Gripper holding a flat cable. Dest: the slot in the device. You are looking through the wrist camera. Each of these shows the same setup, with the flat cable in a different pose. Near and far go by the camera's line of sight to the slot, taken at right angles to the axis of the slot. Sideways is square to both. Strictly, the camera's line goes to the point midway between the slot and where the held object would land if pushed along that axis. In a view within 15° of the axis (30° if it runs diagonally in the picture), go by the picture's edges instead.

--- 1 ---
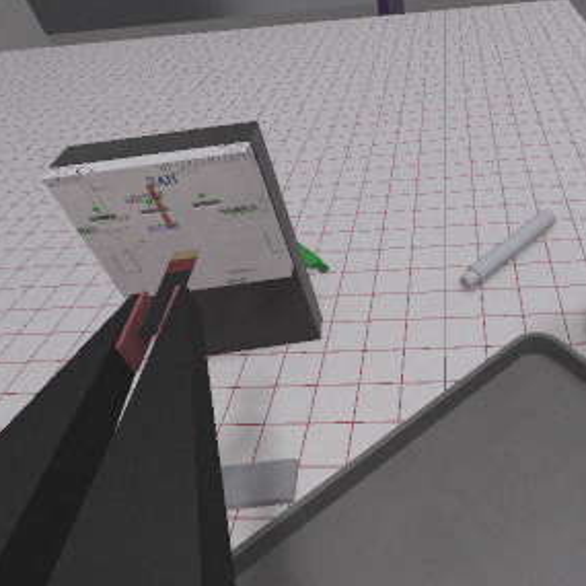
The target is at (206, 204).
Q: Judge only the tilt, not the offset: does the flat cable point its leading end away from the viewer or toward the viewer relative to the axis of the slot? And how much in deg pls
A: 0°

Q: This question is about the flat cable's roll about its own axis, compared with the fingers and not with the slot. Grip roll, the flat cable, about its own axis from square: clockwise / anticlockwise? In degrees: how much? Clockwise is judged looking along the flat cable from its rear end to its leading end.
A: 0°

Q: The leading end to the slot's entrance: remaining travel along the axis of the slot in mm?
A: 27 mm

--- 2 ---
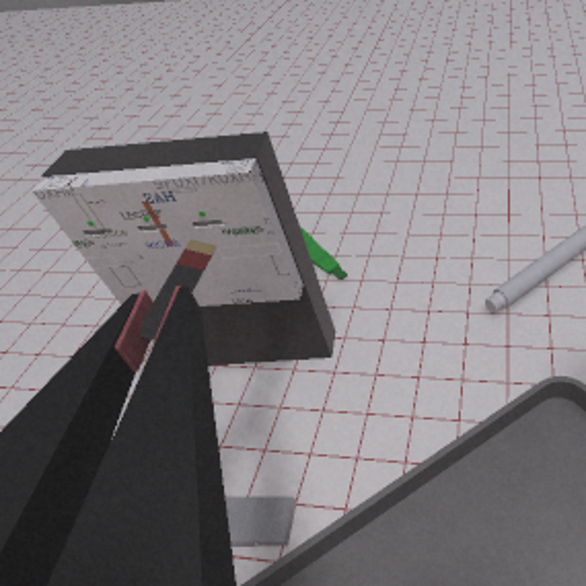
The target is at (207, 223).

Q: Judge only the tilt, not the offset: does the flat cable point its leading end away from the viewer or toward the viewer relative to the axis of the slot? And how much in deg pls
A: toward, 9°

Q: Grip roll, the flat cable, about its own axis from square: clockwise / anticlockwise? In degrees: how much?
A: clockwise, 18°

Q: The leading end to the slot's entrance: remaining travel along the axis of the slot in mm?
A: 10 mm

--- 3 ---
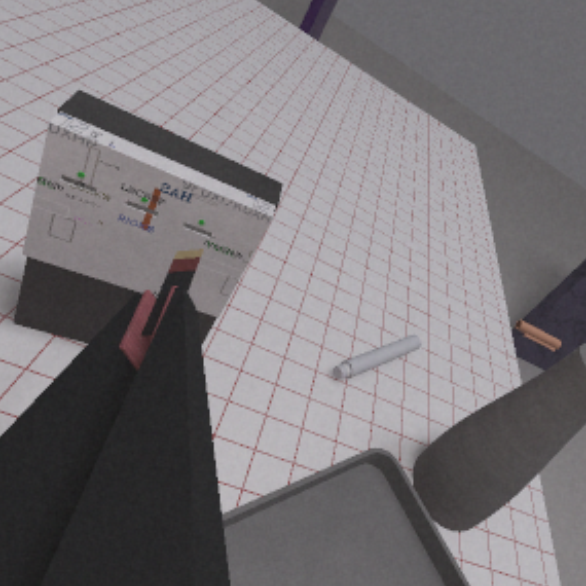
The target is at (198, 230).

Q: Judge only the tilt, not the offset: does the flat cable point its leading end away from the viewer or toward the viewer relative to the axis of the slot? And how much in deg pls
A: 0°

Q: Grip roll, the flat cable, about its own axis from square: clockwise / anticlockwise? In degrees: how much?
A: clockwise, 3°

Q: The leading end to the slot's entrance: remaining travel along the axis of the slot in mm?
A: 18 mm

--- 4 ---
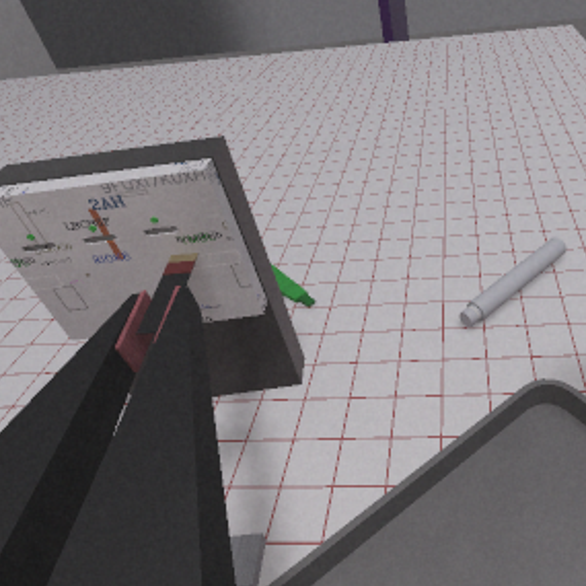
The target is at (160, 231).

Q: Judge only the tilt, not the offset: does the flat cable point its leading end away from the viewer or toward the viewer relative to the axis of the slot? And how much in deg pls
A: away, 2°

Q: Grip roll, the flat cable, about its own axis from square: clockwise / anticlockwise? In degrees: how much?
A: clockwise, 6°

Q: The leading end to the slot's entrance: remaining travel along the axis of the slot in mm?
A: 0 mm

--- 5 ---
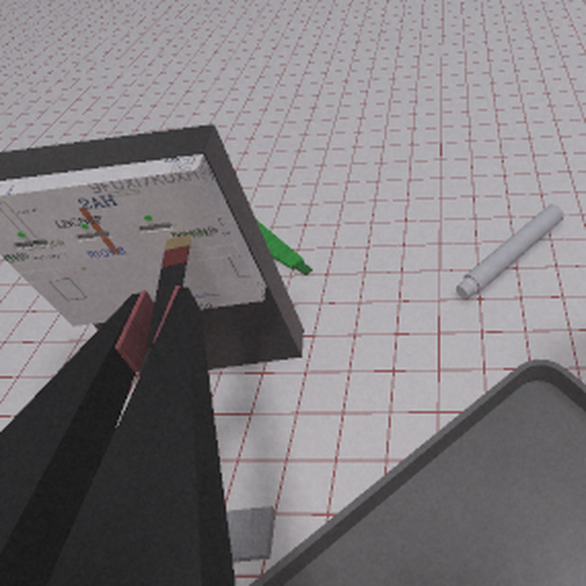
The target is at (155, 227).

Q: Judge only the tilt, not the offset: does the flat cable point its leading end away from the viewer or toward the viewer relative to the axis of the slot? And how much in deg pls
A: toward, 10°

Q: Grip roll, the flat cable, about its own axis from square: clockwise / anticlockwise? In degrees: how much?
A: anticlockwise, 9°

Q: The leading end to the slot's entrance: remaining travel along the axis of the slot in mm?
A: 0 mm

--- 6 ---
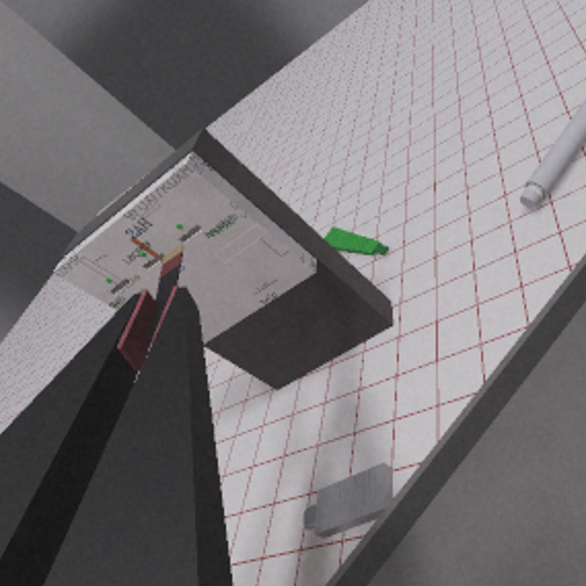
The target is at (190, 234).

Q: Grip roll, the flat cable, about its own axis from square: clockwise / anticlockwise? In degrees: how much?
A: anticlockwise, 25°

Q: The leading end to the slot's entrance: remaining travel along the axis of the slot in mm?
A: 11 mm

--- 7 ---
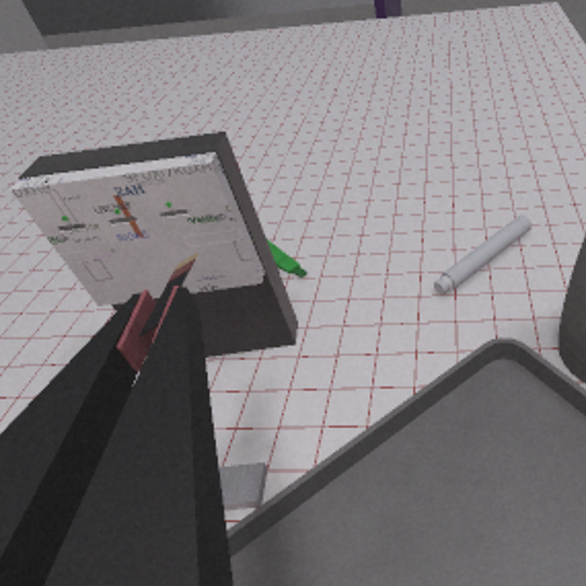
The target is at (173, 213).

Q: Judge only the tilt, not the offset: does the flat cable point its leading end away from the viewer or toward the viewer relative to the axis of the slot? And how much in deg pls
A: away, 7°

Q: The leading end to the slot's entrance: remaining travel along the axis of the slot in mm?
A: 29 mm

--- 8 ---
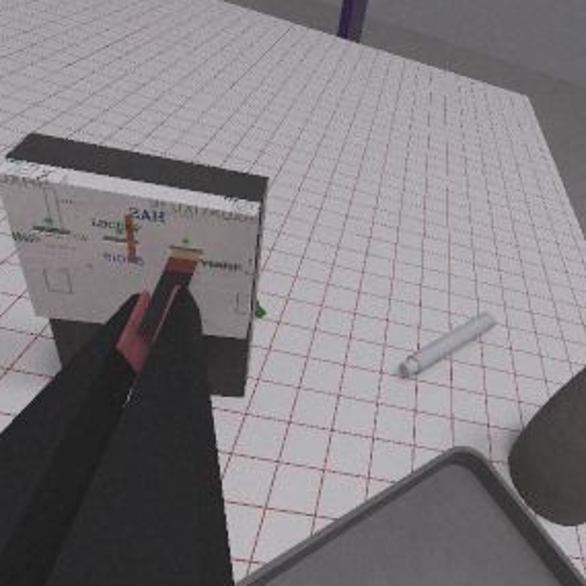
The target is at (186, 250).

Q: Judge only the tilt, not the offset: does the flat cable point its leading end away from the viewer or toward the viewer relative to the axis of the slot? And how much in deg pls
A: 0°

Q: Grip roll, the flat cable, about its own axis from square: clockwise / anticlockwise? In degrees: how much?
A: clockwise, 22°

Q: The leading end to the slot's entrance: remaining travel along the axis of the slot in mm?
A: 1 mm
